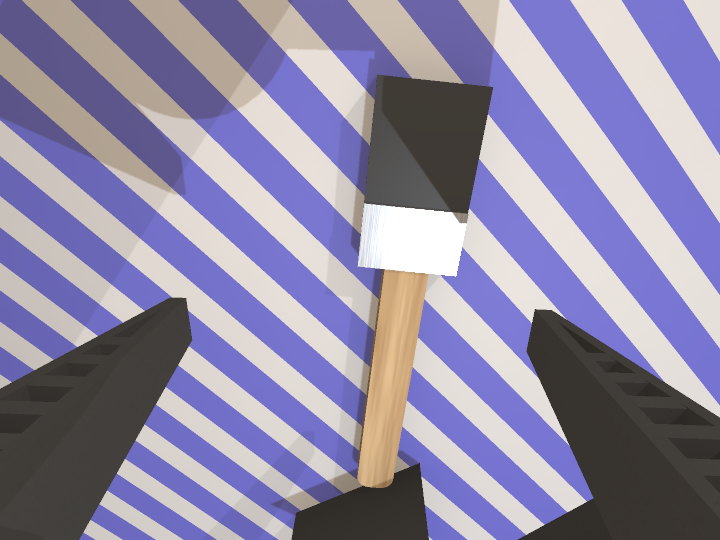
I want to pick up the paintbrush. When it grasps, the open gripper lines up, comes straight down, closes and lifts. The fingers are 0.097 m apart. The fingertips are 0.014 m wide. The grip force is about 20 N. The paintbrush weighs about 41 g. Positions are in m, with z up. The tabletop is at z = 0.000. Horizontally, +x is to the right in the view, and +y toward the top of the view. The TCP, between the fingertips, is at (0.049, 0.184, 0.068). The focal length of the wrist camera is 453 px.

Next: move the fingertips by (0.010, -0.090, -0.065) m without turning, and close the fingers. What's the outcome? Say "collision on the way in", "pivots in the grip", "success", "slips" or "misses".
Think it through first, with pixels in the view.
Open fingertips: (284, 413) and (480, 420)
Their height above the table: 0.004 m
Way in: clear.
The fingers overlap it by 0.008 m from their tips.
Width at the pads: 0.018 m
Once gripped, the pads press on it head-on.
Weight: about 41 g
Center of mass: (403, 281), 0.075 m horizontally from the middle of where it's gripped
The pads can hold that.
Answer: success

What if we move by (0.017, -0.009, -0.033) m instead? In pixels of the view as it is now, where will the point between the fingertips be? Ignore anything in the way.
(409, 299)

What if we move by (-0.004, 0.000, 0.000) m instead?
(345, 324)

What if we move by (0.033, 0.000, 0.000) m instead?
(474, 326)
